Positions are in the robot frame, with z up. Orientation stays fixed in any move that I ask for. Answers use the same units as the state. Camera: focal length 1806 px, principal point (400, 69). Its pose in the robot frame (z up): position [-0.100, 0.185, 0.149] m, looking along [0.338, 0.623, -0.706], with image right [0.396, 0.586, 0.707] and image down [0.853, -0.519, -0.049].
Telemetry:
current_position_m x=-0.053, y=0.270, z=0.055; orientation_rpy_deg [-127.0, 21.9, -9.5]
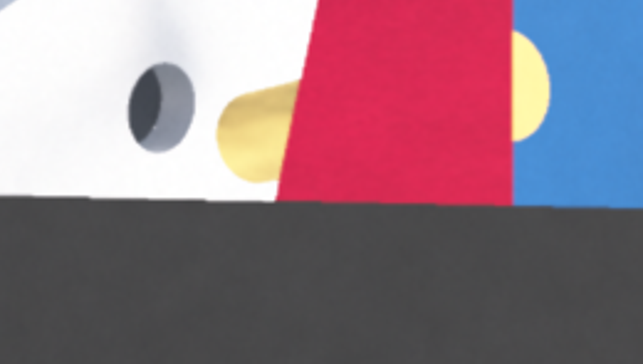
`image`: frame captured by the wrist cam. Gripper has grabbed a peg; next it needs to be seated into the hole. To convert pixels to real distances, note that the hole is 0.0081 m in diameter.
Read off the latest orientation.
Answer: [-127.0, 21.9, -9.5]
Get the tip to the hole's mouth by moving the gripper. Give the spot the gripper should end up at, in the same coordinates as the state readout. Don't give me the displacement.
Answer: x=-0.056, y=0.270, z=0.044
